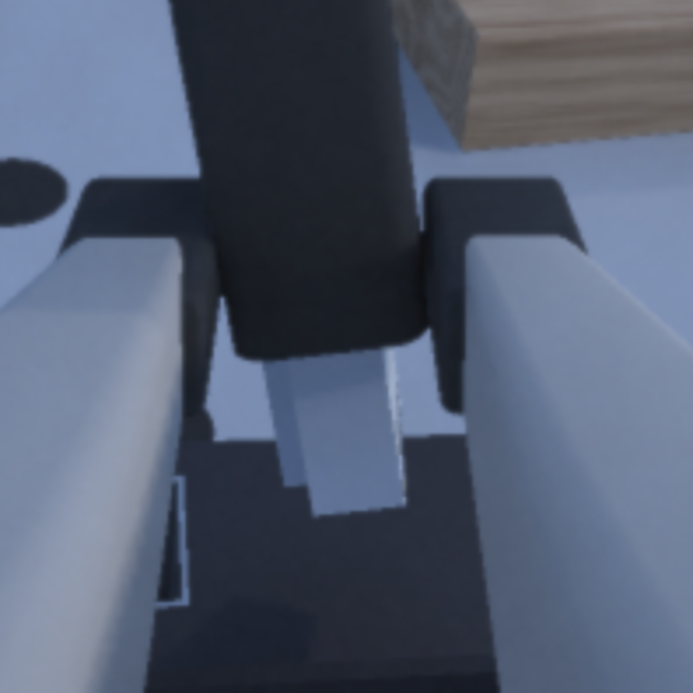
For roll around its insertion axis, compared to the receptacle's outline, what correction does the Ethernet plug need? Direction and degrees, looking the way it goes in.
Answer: Counterclockwise 7°

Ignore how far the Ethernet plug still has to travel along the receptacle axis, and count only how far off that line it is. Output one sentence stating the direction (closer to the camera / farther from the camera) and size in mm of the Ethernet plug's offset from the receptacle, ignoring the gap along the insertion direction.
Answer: The Ethernet plug is 0.9 mm closer to the camera.

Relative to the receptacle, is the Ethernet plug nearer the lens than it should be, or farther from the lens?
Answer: Nearer

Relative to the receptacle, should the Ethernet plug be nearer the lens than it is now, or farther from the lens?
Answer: Farther

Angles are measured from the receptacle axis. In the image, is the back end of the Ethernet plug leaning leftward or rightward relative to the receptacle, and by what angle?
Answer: Leftward, 13°

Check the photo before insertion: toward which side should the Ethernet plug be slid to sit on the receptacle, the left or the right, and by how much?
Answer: The left, 16.3 mm

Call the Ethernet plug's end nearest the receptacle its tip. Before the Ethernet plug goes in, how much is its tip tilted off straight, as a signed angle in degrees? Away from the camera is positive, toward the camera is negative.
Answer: -4°

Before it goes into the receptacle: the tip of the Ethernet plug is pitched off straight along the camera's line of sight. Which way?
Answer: Toward the lens
